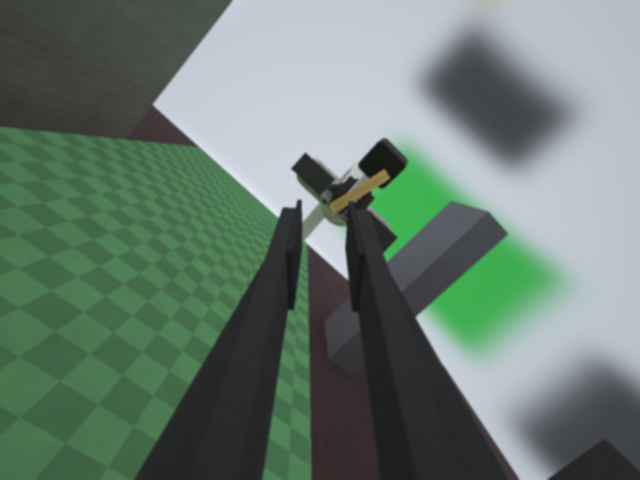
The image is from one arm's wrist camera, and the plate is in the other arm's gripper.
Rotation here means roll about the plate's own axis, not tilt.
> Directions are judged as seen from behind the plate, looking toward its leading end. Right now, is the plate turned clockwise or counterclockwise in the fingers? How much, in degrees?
counterclockwise, 15 degrees
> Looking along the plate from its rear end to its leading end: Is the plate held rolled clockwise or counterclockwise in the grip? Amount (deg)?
counterclockwise, 15 degrees
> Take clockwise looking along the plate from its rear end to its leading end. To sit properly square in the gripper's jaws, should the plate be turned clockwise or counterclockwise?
clockwise
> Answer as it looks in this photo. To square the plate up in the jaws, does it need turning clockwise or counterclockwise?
counterclockwise
